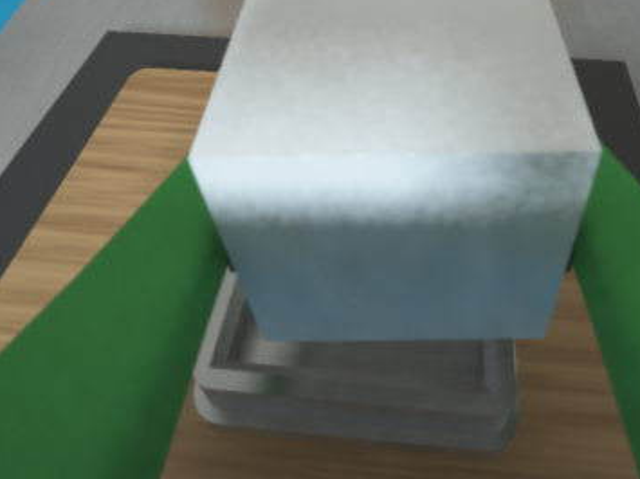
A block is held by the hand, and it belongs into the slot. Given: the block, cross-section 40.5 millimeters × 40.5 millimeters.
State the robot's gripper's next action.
Roll the block 5 degrees clockwise, as seen from its tail end. Shift the block 6.3 mm left and 3.1 mm farther from the camera. Then push it straight in.

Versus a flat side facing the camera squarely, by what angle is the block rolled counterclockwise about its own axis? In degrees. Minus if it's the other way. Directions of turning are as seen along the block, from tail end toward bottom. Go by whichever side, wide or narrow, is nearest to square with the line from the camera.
-2

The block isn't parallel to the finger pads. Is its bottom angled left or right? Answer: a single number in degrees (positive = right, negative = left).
2

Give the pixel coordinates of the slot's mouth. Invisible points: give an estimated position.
(369, 243)

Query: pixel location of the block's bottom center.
(403, 214)

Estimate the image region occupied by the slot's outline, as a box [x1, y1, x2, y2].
[224, 145, 485, 380]

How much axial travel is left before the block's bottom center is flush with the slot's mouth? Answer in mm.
14.9 mm

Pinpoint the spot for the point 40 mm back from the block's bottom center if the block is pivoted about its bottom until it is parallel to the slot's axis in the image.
(406, 42)

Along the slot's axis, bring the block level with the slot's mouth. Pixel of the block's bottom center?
(402, 257)

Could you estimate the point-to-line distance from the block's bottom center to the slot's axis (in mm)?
7.0 mm
